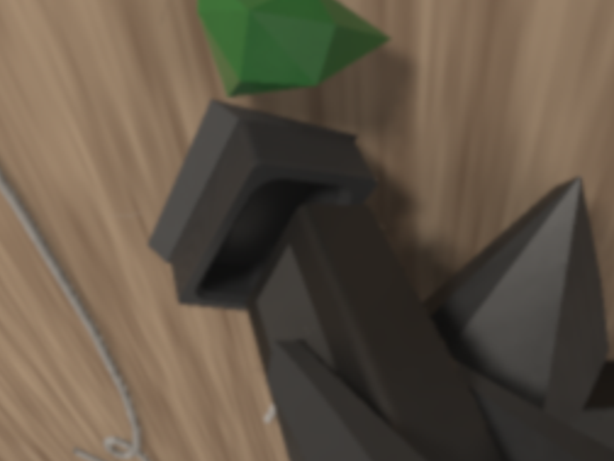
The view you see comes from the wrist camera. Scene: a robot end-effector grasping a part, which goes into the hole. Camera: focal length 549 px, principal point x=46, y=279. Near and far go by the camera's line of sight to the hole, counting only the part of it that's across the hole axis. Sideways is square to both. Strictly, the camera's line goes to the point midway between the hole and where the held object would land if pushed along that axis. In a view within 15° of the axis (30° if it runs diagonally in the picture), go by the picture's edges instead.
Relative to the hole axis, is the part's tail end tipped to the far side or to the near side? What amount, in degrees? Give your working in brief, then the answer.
If it were straight, the part would be seen about 53° from end-on
It's seen about 54° from end-on
Its tail end leans 54 - 53 = 1° to the far side, so its tip points to the near side
So: far side, 1°
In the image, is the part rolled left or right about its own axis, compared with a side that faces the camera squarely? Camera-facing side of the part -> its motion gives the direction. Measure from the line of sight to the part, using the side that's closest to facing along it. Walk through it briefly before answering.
Across its tip, its midline runs from x=269, y=259 to x=333, y=261
Square to the camera, that would run from x=268, y=271 to x=336, y=249
So it's rolled about 34° right
So: right
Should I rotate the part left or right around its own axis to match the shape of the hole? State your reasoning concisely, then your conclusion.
Across its tip, its midline runs from x=269, y=259 to x=333, y=261
Matched to the hole, that would run from x=270, y=257 to x=331, y=264
So it's rolled about 7° left
So: right
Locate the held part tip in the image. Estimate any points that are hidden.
x=301, y=260
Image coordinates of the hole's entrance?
x=265, y=249
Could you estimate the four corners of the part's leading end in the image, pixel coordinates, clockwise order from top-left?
x=300, y=203, x=372, y=205, x=302, y=306, x=244, y=305
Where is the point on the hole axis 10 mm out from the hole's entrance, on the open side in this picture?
x=275, y=278
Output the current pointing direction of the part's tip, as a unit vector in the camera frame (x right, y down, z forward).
[0.00, -0.78, 0.63]
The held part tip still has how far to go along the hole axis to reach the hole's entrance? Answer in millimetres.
6.6 mm
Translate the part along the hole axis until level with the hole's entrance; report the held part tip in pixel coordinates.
x=294, y=242
